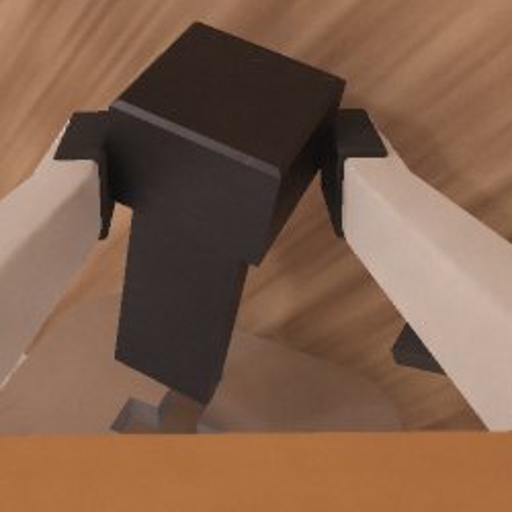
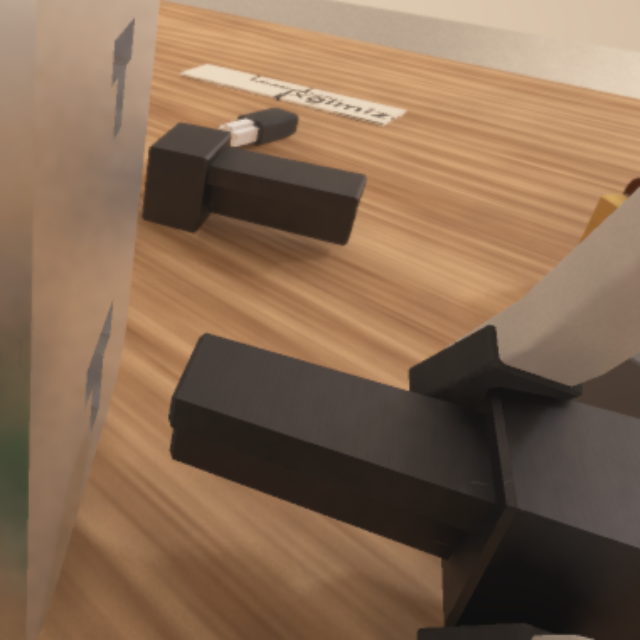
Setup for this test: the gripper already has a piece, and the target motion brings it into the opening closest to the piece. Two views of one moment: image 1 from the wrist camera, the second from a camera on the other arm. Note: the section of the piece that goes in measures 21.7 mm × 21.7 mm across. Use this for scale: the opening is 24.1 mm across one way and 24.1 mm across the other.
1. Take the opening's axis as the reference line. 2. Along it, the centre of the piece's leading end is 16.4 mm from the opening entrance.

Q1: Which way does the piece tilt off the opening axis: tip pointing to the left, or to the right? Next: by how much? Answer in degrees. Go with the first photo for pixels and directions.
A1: Left, 8 deg
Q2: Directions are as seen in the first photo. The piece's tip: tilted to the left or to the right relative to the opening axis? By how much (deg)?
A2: Left, 8 deg
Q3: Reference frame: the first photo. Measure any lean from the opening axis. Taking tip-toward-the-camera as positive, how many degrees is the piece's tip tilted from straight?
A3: -4 degrees
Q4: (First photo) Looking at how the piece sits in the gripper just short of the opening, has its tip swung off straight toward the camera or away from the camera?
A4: Its tip has swung 4° away from the camera.
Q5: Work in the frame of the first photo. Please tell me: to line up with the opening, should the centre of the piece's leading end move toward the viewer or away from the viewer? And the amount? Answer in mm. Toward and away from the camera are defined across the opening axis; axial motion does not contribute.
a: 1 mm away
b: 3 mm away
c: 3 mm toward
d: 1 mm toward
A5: c
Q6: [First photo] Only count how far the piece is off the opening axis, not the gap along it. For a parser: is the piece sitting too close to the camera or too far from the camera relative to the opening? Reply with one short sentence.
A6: It is too far from the camera.
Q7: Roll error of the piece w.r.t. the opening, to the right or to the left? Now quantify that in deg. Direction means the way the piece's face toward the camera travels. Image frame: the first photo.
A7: Left, 1 deg
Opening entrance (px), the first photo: (182, 406)
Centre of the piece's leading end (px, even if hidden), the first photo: (182, 348)
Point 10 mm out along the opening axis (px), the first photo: (181, 377)
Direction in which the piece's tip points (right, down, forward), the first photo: [-0.14, 0.76, 0.63]
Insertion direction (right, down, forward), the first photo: [0.01, 0.81, 0.58]
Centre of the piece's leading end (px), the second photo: (179, 404)
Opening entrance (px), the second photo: (97, 380)
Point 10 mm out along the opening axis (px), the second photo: (147, 390)
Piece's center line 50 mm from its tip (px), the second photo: (470, 502)
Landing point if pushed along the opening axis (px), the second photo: (97, 387)
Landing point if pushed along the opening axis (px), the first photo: (184, 396)
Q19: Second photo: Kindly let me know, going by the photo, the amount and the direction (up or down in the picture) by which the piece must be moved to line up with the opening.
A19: Up, 1 mm
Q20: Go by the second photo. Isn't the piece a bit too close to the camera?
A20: No
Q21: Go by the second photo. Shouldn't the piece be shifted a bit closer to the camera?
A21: Yes
